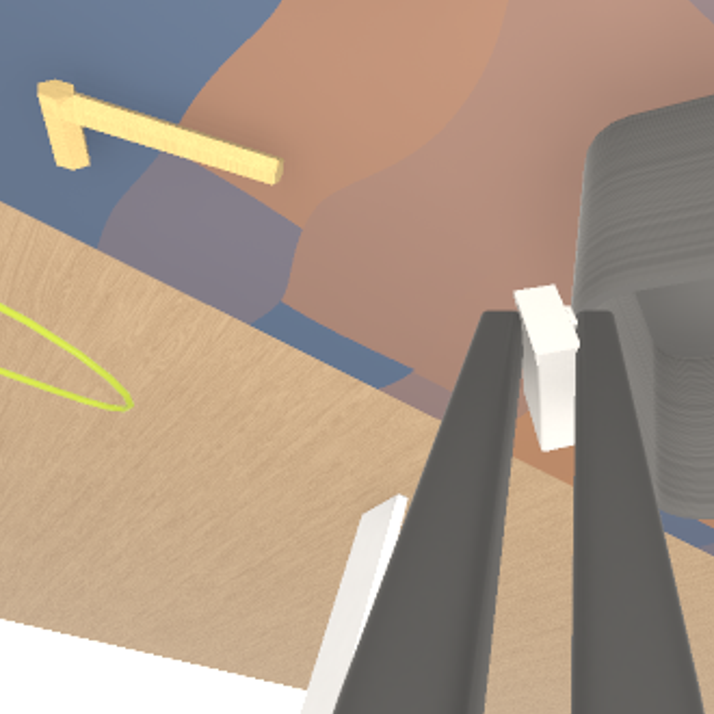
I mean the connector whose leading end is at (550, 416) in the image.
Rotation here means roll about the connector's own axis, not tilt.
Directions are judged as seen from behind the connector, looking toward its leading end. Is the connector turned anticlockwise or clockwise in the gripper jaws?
Anticlockwise
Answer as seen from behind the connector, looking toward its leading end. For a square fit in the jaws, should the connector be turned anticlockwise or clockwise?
Clockwise
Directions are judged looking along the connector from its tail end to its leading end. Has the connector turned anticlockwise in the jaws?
Yes
